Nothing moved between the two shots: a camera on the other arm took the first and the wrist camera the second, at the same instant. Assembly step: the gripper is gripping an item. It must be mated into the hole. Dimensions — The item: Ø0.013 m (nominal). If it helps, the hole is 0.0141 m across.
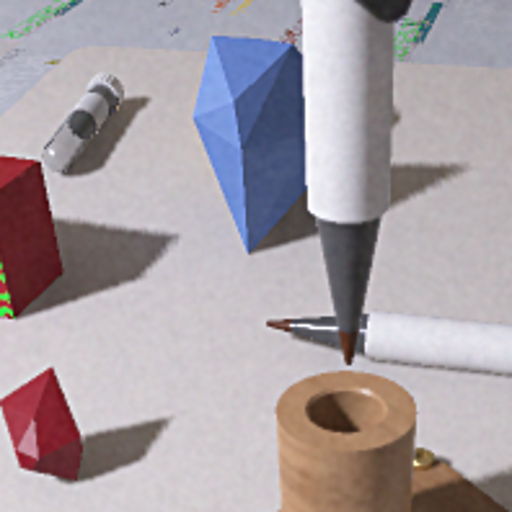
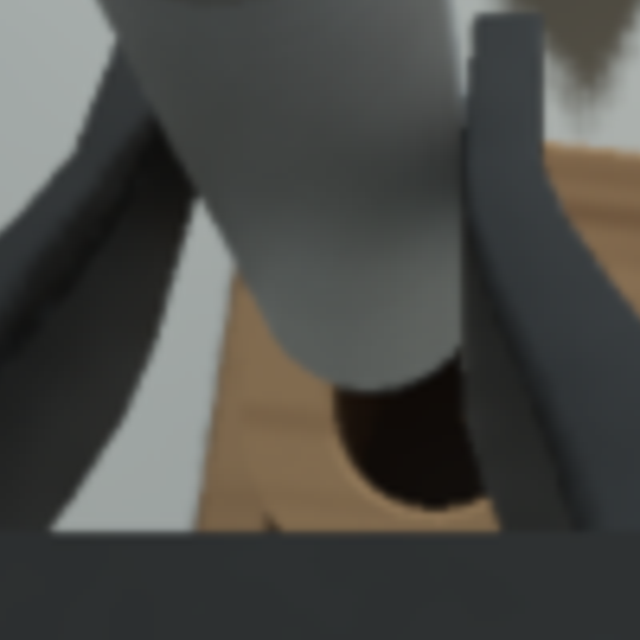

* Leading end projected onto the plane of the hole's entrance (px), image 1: [348, 417]
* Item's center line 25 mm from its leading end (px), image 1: [348, 228]
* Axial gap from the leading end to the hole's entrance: 1.15 cm
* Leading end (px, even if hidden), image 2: [396, 351]
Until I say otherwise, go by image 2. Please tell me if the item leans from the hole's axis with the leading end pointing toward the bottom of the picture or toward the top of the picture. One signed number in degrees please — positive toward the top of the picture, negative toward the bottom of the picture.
0
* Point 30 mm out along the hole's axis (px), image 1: [346, 258]
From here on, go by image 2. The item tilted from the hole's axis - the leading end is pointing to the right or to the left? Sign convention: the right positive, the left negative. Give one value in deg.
0
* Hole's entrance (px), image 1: [346, 409]
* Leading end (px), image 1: [348, 363]
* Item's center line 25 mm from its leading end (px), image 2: [375, 282]
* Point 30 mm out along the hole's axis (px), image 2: [417, 328]
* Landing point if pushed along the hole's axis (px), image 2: [405, 377]
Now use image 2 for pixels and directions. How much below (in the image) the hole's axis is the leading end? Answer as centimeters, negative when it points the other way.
-0.15
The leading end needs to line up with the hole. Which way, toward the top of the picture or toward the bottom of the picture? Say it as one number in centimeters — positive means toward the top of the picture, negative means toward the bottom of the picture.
-0.15
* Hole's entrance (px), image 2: [437, 400]
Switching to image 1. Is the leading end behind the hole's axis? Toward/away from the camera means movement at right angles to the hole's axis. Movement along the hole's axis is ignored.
No
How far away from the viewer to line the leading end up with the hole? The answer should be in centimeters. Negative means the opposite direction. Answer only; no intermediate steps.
0.26
